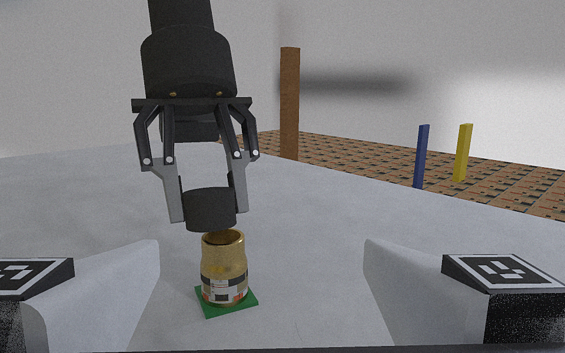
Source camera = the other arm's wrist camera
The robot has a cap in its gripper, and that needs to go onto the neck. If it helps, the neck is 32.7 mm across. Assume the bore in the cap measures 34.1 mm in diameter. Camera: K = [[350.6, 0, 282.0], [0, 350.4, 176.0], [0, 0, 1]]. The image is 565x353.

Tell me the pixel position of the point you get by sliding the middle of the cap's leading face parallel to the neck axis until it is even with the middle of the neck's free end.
(212, 237)
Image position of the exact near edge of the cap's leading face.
(211, 232)
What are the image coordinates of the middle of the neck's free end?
(222, 236)
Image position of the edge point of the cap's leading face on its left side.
(186, 228)
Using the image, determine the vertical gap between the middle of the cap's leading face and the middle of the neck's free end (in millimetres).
10.0 mm
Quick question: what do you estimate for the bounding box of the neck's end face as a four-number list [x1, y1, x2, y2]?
[201, 227, 243, 245]
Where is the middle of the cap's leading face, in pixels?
(211, 225)
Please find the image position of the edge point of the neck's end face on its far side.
(222, 227)
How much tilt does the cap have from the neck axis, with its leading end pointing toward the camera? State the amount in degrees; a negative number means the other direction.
+9
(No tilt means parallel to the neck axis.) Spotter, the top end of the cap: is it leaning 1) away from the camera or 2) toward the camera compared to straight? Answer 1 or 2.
1
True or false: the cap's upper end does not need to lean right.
false
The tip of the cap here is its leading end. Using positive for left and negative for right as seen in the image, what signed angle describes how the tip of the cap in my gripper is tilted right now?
-2°
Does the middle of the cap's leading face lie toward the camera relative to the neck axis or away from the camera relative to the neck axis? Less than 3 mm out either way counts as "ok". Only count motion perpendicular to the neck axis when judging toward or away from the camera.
ok
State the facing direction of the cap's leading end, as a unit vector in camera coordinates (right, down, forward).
[0.06, 0.99, 0.12]
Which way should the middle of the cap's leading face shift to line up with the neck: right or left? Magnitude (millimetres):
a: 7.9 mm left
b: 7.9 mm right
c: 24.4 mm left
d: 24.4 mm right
b
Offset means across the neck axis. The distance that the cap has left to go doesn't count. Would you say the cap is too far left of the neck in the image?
Yes
